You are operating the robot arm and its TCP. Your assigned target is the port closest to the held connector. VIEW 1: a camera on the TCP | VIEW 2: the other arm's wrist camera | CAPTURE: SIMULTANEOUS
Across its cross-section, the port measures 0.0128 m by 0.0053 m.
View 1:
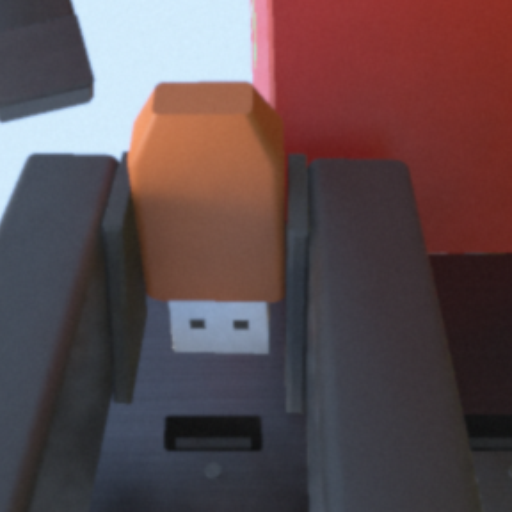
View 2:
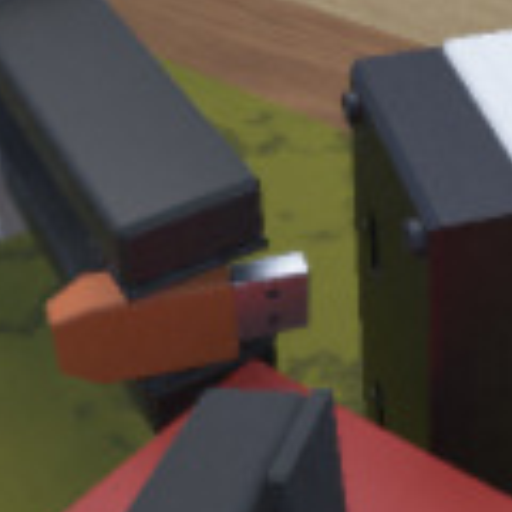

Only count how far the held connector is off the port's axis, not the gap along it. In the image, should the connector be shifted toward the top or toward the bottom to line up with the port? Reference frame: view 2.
Toward the top

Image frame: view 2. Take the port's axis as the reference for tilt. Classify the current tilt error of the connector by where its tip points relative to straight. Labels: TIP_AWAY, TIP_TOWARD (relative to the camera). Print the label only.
TIP_AWAY

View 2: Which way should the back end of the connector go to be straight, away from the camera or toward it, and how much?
Away from the camera, 2 degrees.

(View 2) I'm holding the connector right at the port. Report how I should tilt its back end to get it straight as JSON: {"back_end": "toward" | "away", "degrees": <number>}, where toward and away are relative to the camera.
{"back_end": "away", "degrees": 2}

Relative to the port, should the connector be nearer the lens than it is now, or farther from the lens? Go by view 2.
Farther
